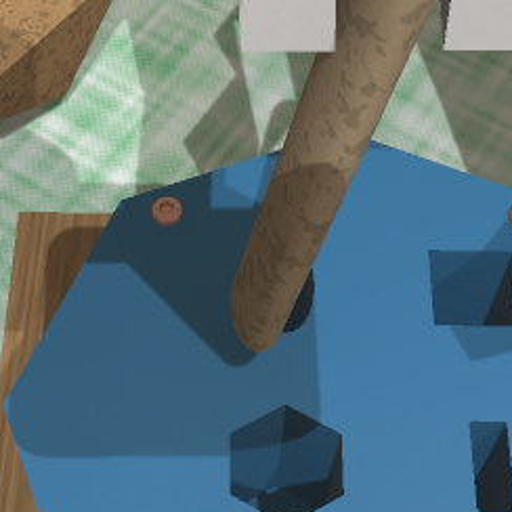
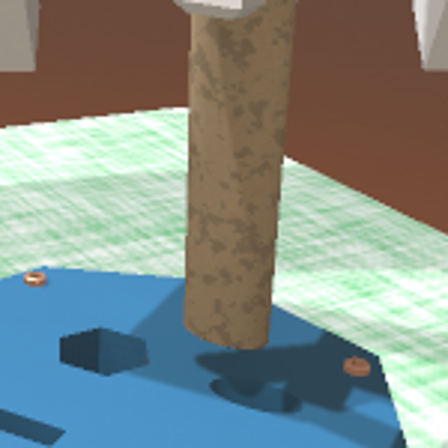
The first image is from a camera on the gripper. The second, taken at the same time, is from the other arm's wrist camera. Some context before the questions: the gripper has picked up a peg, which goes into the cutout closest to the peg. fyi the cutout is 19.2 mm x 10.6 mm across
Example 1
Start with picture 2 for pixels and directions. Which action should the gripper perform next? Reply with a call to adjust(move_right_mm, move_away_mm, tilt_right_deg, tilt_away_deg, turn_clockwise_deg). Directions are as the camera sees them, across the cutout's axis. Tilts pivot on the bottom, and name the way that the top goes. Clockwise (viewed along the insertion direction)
adjust(7.5, -7.4, 3, 9, -1)
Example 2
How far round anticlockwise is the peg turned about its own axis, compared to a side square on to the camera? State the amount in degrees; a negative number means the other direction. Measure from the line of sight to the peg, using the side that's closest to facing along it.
-21
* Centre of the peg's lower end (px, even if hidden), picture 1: [257, 305]
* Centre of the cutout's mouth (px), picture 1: [284, 284]
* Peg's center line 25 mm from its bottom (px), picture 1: [291, 224]
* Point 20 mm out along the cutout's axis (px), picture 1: [290, 222]
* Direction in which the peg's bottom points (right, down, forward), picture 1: [-0.20, 0.48, 0.85]
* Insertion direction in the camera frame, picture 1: [-0.04, 0.49, 0.87]
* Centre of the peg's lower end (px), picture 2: [225, 333]
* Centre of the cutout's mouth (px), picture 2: [255, 395]
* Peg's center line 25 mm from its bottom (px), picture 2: [231, 226]
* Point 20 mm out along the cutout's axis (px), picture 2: [268, 304]
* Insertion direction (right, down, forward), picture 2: [-0.06, 0.90, 0.44]
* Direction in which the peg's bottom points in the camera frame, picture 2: [0.01, 0.82, 0.57]
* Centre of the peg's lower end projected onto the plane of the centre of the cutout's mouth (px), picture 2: [221, 372]
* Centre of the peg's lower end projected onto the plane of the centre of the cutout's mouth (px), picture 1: [256, 330]
